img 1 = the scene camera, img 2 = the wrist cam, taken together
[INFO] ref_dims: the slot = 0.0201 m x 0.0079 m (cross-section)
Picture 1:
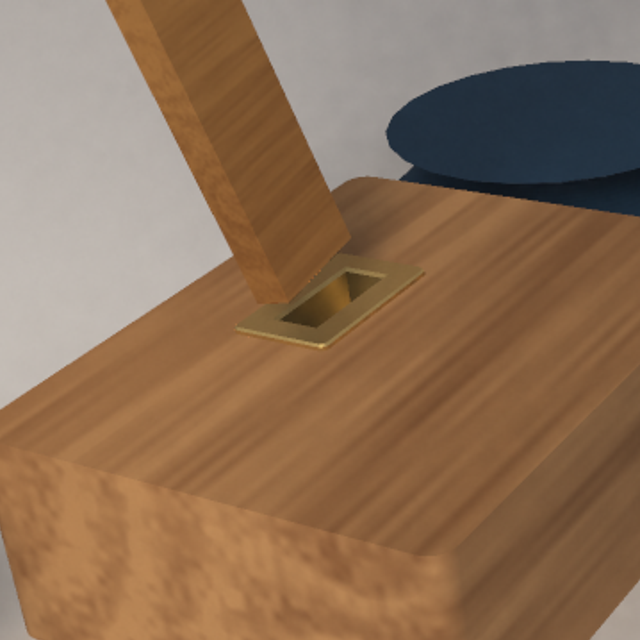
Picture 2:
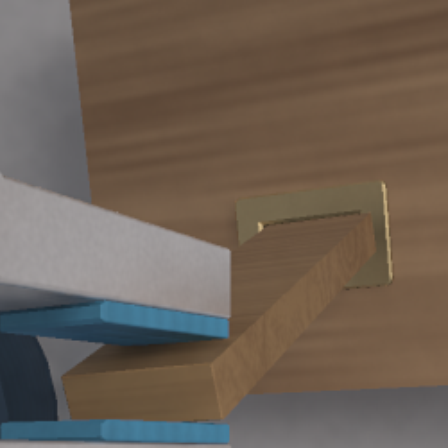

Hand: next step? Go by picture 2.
Swing the held plate's back end 11.7° toward the top of the picture and 10.7° further from the camera, pivoting on its tip. Move the held plate 5.7 mm further from the camera. Then push it straight in.

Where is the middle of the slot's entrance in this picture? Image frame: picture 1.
(331, 296)

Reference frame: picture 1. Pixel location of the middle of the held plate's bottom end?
(305, 271)

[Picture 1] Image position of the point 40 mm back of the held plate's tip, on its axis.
(200, 52)

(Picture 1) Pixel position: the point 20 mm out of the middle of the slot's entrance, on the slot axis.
(315, 186)

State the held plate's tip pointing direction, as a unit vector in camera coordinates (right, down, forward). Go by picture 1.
[0.35, 0.80, 0.49]

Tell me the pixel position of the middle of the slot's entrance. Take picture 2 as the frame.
(310, 240)

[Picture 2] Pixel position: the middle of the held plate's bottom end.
(322, 237)

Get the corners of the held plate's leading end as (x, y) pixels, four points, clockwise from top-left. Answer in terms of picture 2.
(268, 225), (371, 212), (376, 250), (274, 262)

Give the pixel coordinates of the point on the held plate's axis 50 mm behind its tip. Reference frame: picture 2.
(239, 310)

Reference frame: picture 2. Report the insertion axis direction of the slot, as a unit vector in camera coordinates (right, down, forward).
[0.45, -0.18, 0.88]

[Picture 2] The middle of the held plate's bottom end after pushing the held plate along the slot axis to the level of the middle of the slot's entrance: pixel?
(338, 237)

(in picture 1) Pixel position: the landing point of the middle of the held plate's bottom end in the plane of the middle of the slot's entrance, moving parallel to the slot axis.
(311, 310)

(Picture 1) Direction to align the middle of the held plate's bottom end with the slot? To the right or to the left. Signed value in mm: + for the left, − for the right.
-3.6

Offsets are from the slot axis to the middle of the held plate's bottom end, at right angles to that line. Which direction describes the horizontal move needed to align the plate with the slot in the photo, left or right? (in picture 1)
Right
